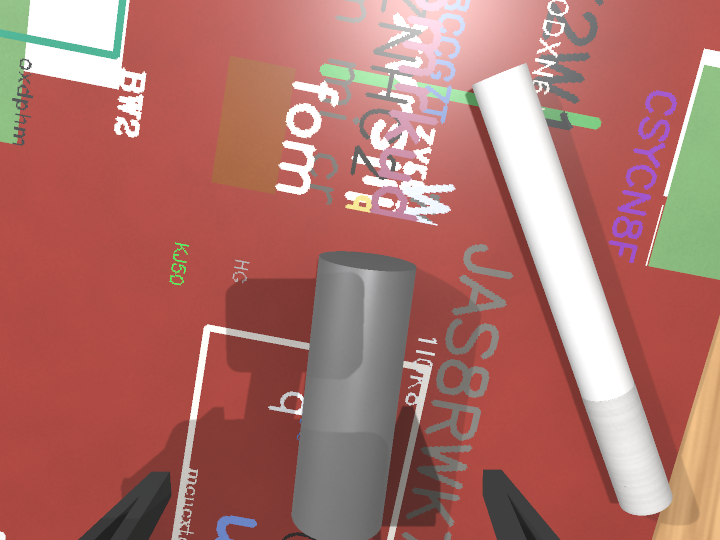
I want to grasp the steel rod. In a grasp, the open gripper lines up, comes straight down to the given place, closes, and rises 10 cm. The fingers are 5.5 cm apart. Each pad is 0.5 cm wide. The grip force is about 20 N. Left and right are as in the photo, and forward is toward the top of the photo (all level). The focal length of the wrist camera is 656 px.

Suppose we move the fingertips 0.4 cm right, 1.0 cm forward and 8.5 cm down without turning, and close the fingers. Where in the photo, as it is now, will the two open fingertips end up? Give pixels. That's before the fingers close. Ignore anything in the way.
(265, 310) and (448, 309)

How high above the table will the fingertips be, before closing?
0.8 cm

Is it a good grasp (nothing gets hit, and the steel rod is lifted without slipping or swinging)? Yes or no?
Yes
